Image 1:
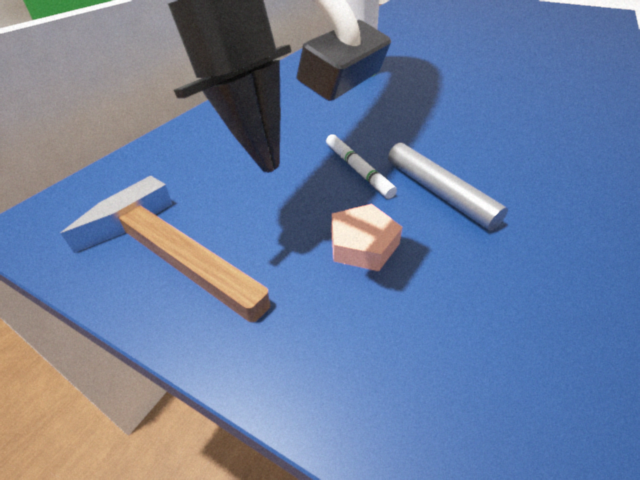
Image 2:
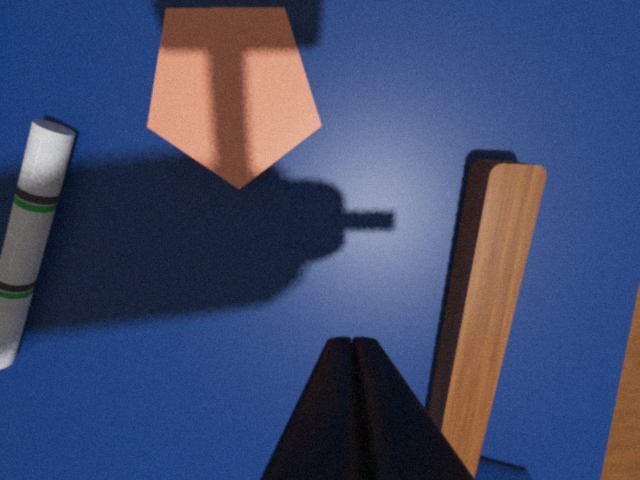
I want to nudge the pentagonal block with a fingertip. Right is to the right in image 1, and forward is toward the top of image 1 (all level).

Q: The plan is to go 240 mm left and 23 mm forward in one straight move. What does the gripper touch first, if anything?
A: Nothing
